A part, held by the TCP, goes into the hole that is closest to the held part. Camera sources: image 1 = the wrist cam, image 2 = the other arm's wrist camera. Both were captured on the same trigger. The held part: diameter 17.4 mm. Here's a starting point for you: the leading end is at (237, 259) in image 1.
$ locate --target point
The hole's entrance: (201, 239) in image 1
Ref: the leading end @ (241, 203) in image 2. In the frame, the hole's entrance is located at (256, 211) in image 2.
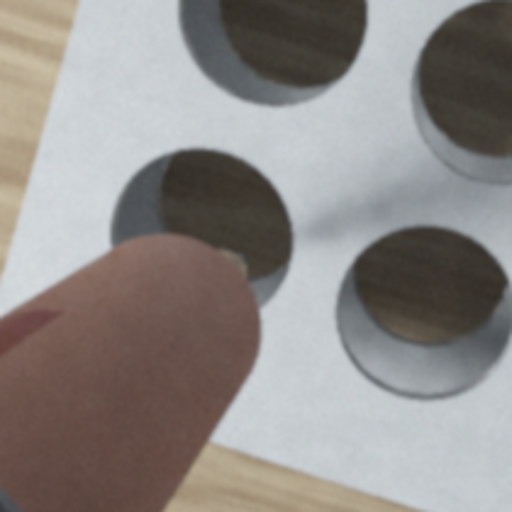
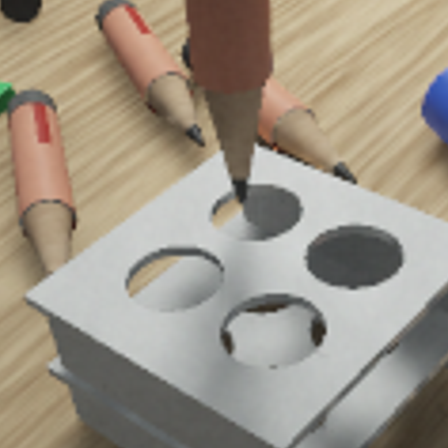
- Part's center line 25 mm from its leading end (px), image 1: (192, 303)
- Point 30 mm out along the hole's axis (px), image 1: (141, 299)
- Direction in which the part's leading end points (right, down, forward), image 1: [0.00, -0.16, 0.99]
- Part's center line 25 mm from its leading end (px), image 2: (235, 115)
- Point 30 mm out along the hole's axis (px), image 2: (244, 108)
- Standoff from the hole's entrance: 6.7 mm
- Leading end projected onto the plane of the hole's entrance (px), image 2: (244, 224)
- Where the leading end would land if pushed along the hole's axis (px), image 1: (246, 247)
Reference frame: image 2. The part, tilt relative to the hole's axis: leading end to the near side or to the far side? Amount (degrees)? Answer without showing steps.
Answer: Far side, 1 degree
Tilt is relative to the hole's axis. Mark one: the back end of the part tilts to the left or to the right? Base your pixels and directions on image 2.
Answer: right
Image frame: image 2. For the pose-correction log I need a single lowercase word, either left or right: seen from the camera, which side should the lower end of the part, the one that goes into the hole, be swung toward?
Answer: right
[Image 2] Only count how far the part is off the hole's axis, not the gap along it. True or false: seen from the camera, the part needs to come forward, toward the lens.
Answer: False
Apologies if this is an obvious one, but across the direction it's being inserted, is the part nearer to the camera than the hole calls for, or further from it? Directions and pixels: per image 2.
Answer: nearer
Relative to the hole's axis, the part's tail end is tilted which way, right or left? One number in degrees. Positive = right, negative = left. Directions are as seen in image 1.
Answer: 0
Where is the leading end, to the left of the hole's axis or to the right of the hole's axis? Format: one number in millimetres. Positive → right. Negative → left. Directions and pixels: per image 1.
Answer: +5.5
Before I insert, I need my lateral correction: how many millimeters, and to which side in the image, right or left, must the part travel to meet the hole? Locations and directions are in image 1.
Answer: 5.5 mm, left
